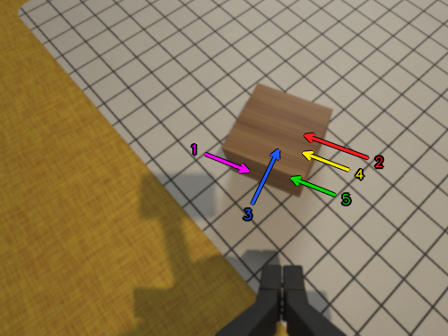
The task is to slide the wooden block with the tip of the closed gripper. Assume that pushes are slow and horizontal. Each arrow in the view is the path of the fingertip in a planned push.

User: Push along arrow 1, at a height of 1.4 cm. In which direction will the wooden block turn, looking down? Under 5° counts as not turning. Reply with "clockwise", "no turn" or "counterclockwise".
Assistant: counterclockwise
